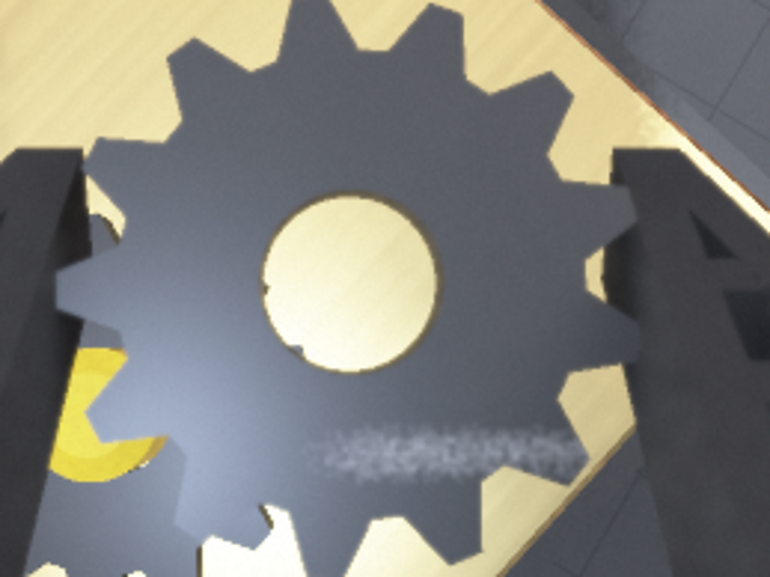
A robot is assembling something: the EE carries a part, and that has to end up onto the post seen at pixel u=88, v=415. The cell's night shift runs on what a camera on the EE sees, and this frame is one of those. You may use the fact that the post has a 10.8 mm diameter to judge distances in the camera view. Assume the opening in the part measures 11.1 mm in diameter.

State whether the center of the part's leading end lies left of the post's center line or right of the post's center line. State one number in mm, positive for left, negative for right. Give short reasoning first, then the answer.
Leading end at [349, 283], post at [88, 415]
Gap along the axis ≈ 26.9 mm
Pushed straight on, it lands at [349, 300]
Its miss has a component of 259.7 px right
Scale that way ≈ 12.4 px/mm
Offset = 259.7 / 12.4 = 20.9 mm
Answer: -20.9

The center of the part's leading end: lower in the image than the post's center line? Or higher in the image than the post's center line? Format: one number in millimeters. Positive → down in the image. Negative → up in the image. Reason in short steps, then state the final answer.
Leading end at [349, 283], post at [88, 415]
Gap along the axis ≈ 26.9 mm
Pushed straight on, it lands at [349, 300]
Its miss has a component of 115.0 px up in the image
Scale that way ≈ 12.52 px/mm
Offset = 115.0 / 12.52 = 9.2 mm
Answer: -9.2

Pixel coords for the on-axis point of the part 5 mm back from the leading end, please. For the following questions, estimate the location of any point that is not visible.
[351, 282]

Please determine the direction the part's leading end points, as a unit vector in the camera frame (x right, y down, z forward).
[-0.02, 0.10, 0.99]

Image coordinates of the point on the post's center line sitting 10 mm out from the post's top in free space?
[66, 419]

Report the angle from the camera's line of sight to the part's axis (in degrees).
1 degree
